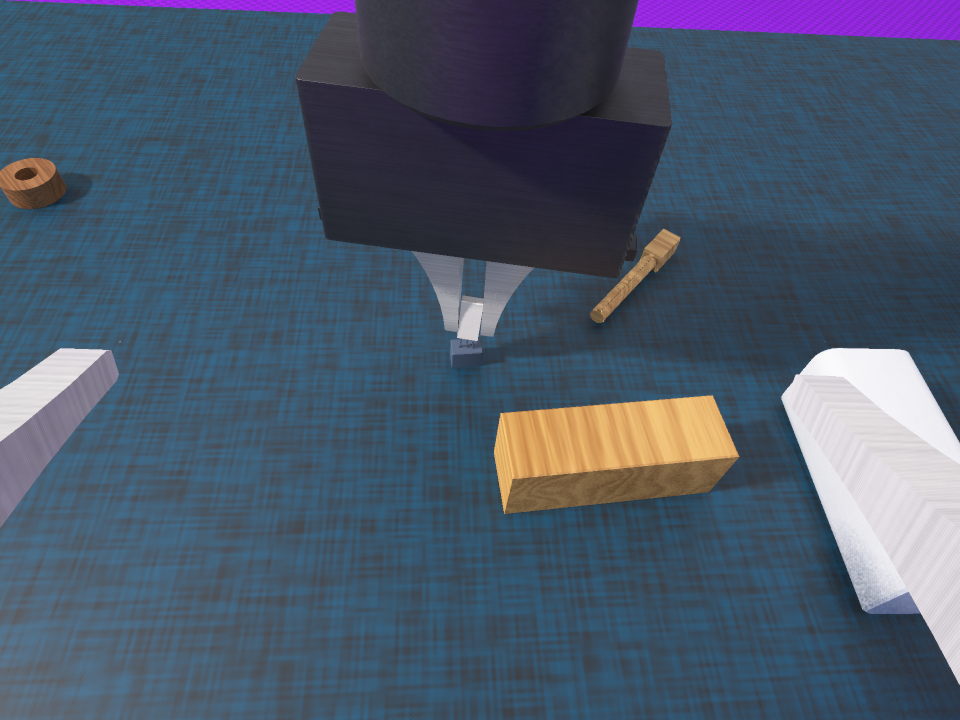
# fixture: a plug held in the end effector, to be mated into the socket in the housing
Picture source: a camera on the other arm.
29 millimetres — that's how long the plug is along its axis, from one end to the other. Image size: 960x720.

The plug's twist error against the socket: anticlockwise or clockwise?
The twist error is clockwise.

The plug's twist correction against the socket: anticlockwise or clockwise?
The twist correction is anticlockwise.

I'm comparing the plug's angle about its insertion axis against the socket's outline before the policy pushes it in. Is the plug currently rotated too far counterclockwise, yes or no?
No.

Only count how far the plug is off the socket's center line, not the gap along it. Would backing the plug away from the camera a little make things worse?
No

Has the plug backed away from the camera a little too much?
No

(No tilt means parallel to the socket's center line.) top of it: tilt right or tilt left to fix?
left

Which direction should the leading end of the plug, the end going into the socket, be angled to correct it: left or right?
right
